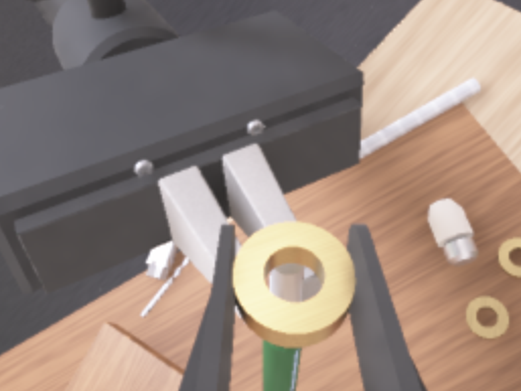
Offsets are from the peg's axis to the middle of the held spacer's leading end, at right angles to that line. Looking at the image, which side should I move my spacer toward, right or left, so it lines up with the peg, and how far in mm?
Left, 1 mm
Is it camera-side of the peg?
Yes.
